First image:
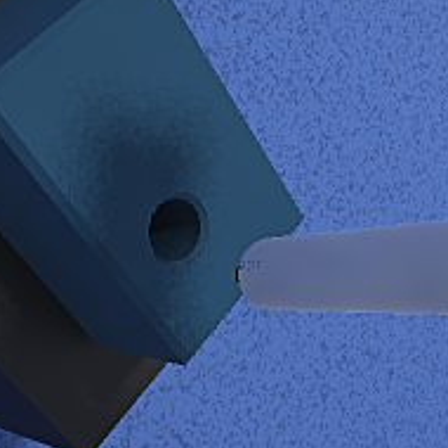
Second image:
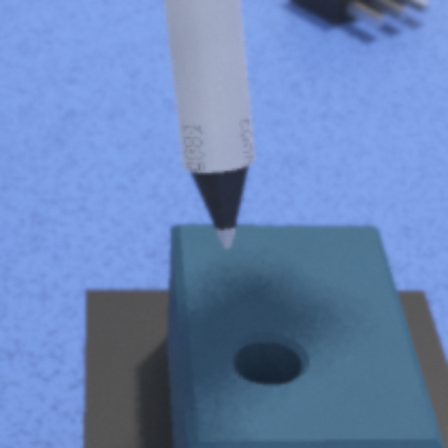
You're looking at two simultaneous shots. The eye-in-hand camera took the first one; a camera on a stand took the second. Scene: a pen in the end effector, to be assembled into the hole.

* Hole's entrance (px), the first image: (179,230)
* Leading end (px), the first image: (235,275)
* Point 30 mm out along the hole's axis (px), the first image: (307,247)
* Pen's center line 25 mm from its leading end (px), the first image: (313,272)
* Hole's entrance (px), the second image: (268,358)
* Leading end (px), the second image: (227,247)
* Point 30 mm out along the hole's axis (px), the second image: (284,194)
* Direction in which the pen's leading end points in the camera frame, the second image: [0.09, 0.93, 0.35]
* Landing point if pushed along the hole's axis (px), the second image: (219,357)
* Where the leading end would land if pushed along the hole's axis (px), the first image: (149,261)
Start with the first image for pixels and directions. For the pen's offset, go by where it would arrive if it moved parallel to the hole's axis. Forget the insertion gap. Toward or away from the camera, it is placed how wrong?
Too much toward the camera
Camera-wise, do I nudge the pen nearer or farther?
farther
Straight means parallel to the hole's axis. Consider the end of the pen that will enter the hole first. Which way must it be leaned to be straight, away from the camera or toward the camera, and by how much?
Toward the camera, 19°
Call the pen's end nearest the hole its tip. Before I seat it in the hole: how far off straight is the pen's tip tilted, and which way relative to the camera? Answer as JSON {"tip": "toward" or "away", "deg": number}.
{"tip": "away", "deg": 19}
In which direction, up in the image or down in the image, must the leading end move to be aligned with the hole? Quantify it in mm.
5.8 mm up
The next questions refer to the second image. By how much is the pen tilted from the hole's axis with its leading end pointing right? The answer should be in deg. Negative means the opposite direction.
+10
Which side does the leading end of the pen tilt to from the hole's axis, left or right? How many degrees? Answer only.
10° right
